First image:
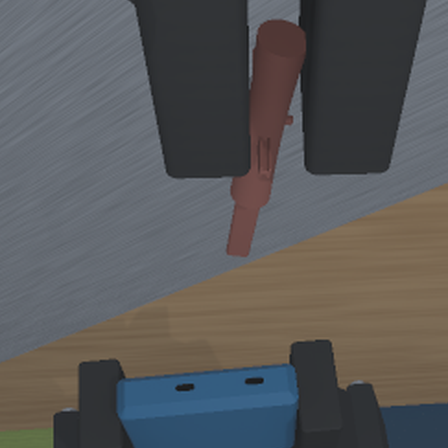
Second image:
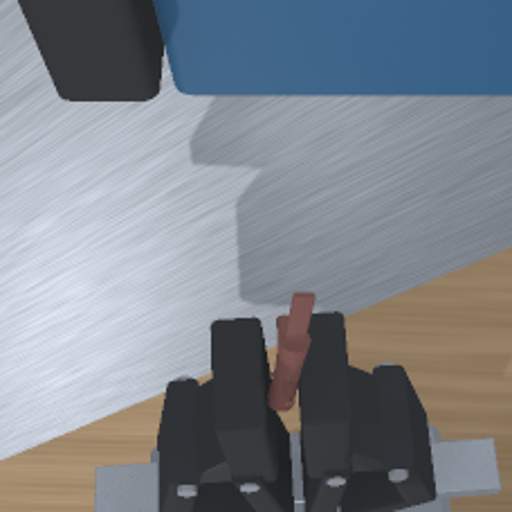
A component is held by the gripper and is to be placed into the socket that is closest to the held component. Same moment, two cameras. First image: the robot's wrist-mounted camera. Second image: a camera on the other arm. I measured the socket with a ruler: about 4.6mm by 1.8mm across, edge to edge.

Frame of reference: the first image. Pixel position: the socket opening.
[254, 381]
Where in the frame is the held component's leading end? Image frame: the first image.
[237, 253]
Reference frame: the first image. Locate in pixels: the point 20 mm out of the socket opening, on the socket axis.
[252, 333]
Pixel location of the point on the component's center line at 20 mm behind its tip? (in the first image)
[256, 163]
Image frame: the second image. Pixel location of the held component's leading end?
[304, 294]
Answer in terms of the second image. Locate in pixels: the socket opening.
[268, 70]
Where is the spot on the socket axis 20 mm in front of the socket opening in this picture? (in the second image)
[281, 187]
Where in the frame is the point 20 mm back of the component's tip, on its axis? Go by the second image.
[290, 355]
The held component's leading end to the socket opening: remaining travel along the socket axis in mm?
46 mm
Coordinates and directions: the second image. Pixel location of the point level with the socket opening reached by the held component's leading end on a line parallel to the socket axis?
[285, 75]
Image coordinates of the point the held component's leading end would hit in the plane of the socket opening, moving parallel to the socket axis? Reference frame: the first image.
[246, 384]
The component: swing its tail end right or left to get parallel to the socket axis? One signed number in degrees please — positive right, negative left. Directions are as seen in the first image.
-11
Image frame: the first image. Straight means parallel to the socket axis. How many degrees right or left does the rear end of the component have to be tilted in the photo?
11° left.
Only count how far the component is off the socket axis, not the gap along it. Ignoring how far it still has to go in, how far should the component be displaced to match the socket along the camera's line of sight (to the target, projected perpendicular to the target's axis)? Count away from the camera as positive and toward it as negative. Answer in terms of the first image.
+1 mm
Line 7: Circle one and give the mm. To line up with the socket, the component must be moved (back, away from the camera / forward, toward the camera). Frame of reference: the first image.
Back, away from the camera, 1 mm
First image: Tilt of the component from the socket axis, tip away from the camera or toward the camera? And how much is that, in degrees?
3° away
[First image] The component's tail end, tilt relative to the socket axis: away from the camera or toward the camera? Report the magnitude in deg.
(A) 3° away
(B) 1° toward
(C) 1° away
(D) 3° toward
D
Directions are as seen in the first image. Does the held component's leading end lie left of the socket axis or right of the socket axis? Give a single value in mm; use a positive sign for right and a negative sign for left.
-2
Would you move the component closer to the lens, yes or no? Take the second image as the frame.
No
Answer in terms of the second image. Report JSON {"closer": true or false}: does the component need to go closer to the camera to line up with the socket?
{"closer": false}
